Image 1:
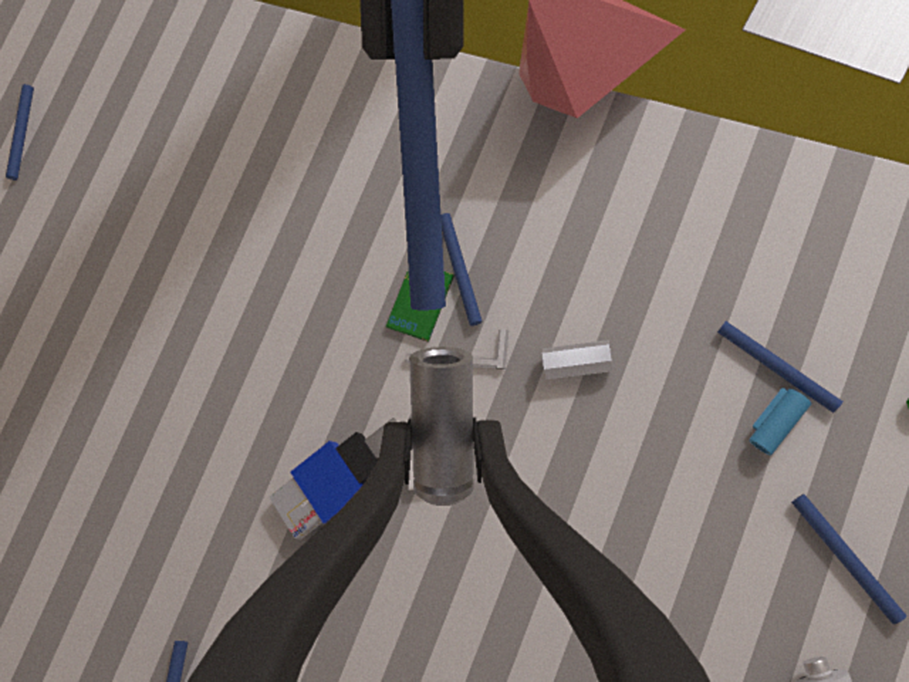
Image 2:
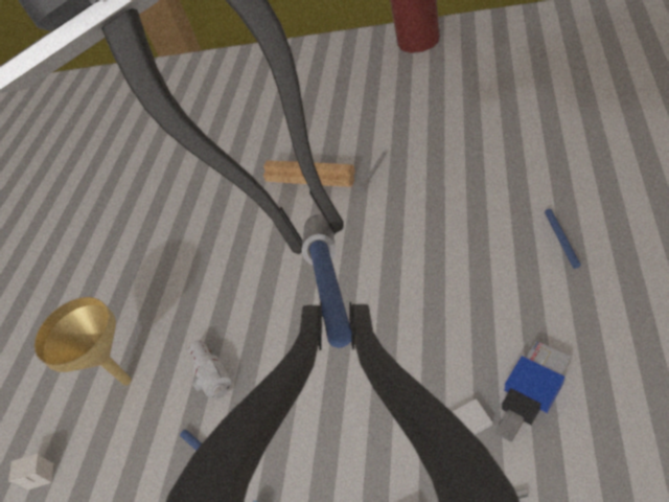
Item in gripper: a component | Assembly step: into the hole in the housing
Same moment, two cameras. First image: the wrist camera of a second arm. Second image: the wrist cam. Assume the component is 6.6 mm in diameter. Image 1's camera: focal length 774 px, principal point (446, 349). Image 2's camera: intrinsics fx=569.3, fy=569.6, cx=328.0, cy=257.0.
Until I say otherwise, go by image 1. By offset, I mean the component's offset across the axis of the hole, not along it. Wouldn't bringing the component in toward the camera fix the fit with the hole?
No

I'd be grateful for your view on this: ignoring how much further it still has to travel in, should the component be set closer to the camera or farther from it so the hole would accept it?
farther

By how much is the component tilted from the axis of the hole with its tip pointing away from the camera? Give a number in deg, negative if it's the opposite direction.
-6

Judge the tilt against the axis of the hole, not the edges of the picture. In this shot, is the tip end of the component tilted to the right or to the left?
It's tilted to the right.

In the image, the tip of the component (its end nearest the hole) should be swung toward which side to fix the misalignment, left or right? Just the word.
left

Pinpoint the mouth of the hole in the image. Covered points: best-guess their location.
(441, 357)

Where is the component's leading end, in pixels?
(428, 307)

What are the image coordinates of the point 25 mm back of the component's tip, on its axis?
(420, 170)

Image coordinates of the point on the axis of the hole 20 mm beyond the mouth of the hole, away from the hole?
(439, 256)

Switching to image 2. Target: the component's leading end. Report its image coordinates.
(319, 248)

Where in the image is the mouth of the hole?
(319, 250)

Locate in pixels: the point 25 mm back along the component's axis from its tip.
(326, 279)

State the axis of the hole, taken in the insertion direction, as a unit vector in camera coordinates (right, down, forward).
[-0.02, -0.33, 0.94]

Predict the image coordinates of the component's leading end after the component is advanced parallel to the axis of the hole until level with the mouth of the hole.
(319, 239)

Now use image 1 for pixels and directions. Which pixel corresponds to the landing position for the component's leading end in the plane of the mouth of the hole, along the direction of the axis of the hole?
(429, 363)
